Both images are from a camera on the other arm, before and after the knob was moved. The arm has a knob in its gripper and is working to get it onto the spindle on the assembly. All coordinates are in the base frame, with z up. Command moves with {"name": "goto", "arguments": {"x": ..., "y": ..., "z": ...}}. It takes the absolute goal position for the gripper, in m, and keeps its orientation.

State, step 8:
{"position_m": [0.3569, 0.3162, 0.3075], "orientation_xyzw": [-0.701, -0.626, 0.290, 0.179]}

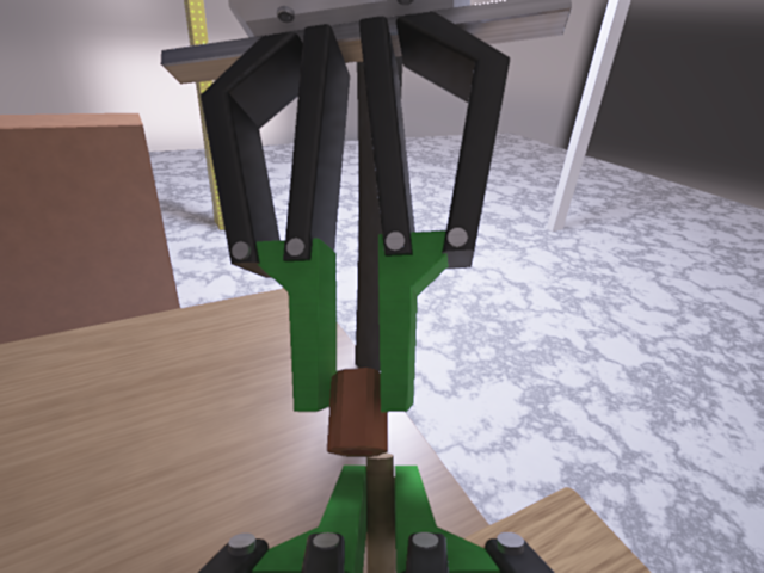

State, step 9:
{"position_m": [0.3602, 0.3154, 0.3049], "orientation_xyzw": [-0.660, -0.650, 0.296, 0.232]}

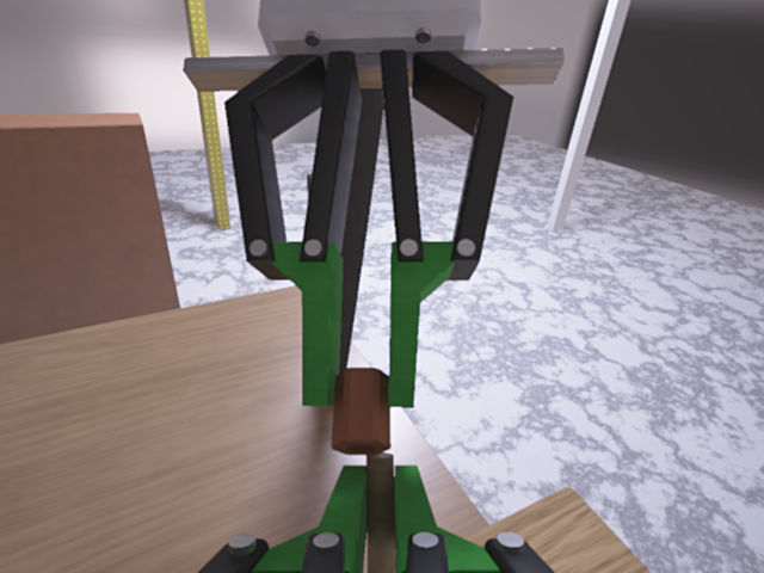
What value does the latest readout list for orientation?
[-0.660, -0.650, 0.296, 0.232]
